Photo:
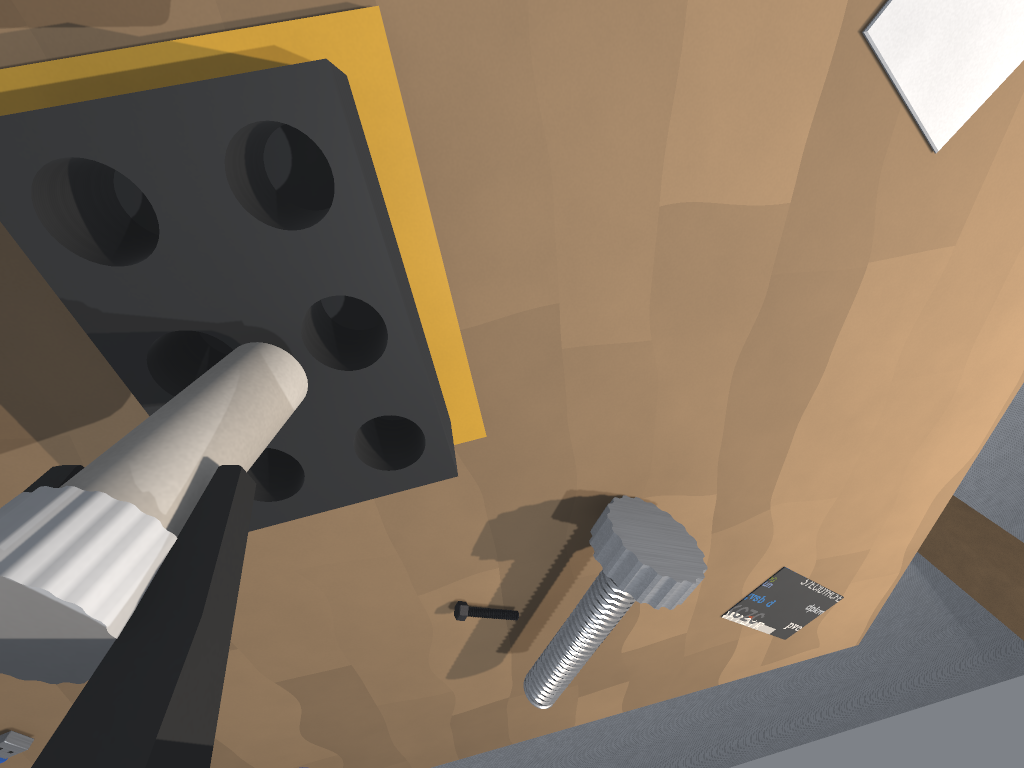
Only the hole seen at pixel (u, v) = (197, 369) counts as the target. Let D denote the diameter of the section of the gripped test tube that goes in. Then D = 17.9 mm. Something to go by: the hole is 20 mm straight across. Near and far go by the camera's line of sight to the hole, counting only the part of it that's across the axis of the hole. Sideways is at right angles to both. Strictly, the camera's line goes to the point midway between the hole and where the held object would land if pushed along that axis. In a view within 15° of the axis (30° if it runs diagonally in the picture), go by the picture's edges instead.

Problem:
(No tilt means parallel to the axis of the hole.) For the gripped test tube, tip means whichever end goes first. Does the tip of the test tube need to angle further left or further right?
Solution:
Further left
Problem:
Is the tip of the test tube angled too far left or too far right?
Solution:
Too far right
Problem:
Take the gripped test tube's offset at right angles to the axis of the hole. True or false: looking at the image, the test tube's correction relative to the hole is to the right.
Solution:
False
